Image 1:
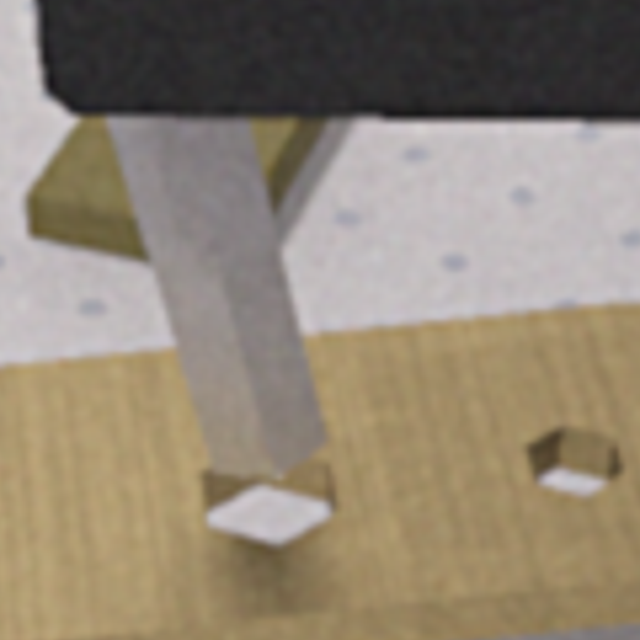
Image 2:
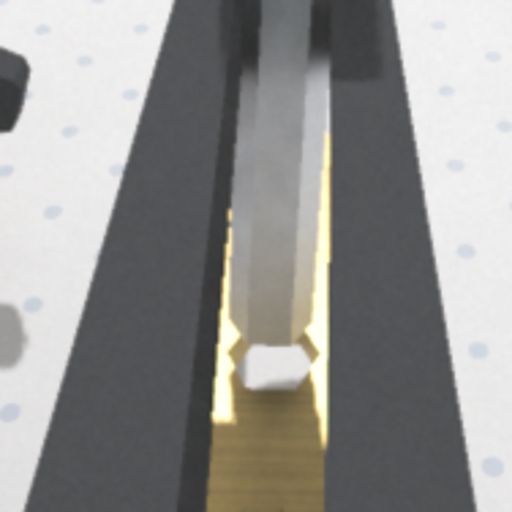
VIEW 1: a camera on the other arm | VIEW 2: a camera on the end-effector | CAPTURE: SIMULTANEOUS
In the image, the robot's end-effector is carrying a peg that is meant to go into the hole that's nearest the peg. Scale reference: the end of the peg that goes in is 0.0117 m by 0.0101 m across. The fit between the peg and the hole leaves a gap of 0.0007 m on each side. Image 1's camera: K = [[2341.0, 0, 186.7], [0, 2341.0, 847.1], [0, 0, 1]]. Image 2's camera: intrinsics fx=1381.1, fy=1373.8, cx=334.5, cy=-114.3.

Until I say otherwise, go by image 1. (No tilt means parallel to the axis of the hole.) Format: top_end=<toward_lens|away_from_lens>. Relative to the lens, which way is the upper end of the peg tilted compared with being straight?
top_end=away_from_lens
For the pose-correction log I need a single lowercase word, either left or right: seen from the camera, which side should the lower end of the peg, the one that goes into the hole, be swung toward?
left
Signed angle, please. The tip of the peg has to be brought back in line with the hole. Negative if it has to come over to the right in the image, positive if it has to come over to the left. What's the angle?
11°
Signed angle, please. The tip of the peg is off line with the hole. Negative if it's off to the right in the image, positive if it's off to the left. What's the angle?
-11°
